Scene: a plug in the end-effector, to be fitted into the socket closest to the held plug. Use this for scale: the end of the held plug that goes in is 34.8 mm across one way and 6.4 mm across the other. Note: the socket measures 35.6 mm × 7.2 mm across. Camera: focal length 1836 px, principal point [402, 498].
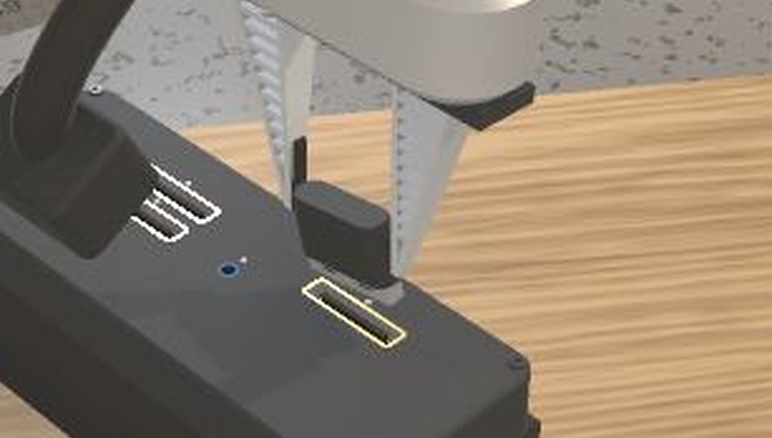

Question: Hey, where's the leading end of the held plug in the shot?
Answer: [356, 281]
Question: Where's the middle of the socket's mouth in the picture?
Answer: [353, 312]
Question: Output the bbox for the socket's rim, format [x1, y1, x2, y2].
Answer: [305, 280, 403, 345]
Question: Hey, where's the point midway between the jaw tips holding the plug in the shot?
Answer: [345, 238]
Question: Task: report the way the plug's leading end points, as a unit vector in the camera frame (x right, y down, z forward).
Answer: [0.14, 0.72, 0.68]
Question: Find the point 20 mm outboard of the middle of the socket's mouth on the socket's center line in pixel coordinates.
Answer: [352, 261]
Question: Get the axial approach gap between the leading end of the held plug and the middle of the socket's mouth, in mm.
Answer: 11 mm
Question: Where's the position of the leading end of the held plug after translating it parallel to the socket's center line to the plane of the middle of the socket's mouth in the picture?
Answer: [356, 309]
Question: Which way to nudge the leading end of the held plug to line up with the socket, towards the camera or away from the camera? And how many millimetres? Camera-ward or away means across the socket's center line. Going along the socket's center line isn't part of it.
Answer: towards, 1 mm
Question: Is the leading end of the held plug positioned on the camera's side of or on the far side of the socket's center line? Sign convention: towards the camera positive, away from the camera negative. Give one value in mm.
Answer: -1
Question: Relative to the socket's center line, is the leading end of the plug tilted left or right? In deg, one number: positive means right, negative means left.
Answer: 9
